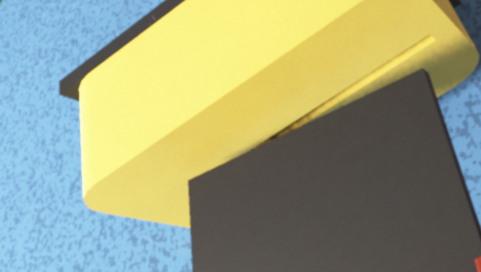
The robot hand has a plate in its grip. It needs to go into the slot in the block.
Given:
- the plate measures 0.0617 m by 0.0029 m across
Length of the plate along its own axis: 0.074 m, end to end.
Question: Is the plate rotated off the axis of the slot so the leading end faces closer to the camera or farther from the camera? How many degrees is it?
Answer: 3 degrees closer

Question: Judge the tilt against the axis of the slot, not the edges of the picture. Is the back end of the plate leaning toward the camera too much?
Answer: No

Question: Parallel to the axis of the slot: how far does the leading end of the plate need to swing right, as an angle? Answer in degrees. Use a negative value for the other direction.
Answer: -6

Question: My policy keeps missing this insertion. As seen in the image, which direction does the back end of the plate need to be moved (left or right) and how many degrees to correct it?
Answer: Right, 6 degrees

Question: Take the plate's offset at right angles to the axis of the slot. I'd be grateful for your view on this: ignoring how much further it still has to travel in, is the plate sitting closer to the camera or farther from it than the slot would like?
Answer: closer

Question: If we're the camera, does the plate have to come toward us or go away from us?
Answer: away from us
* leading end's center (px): (300, 129)
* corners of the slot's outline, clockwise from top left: (215, 172), (429, 34), (435, 40), (224, 174)
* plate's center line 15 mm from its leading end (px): (312, 195)
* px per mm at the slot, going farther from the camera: 2.2
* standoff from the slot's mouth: 6.0 mm
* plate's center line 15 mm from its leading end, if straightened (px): (319, 192)
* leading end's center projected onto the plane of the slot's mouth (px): (293, 106)
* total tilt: 7 degrees
